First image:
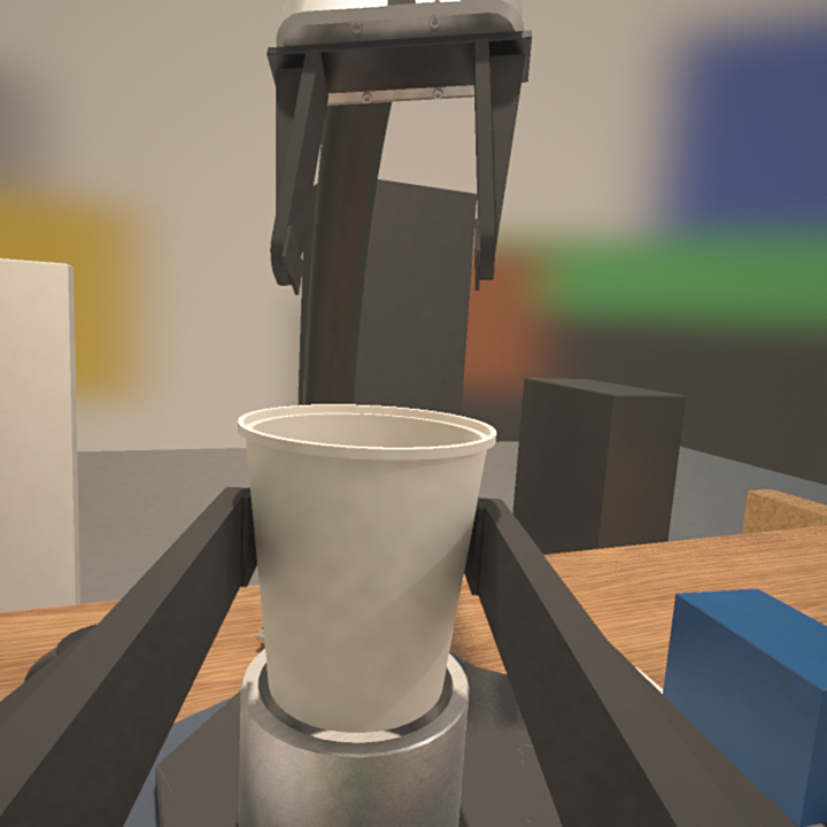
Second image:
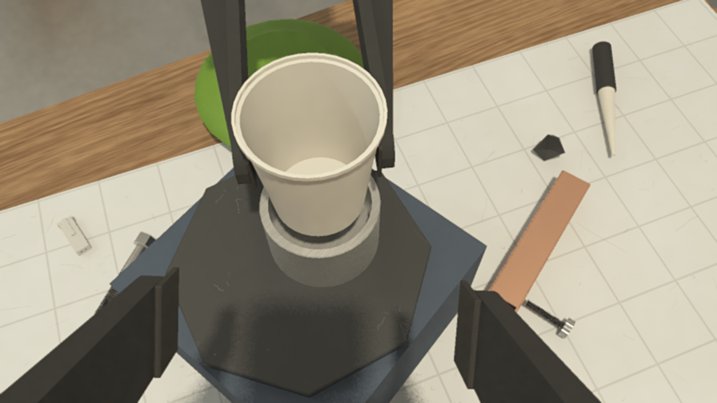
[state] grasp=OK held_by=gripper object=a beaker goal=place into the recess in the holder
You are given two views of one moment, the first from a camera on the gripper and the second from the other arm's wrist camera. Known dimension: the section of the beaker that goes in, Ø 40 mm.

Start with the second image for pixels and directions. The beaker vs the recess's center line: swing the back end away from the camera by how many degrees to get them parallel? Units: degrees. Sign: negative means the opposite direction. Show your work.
If it were straight, the beaker would be seen about 30° from end-on
It's seen about 30° from end-on
Its back end leans 30 - 30 = 0°
Answer: 0
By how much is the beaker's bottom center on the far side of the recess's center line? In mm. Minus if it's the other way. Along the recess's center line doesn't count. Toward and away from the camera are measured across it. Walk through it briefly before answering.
The second image: bottom at [319, 195], recess at [319, 202]
The first image: bottom at [356, 676], recess at [356, 677]
Let g be the gap along the axis, d the offset away from the second image's camera, and s the offset to the right in the second image
s ≈ 0.1 mm
In the second image it looks 3.2 mm out along the axis: 0.49 g + 0.87 d = 3.2
In the first image it looks 0.2 mm out along the axis: 0.85 g - 0.53 d - 0.01 s = 0.2
Solving: g = 1.9 mm, d = 2.6 mm
Answer: 2.6
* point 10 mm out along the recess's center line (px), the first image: [358, 637]
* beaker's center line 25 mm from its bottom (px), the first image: [361, 573]
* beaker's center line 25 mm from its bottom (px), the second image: [315, 164]
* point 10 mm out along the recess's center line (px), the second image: [318, 190]
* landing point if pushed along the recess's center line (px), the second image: [319, 197]
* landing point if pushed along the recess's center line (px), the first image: [356, 683]
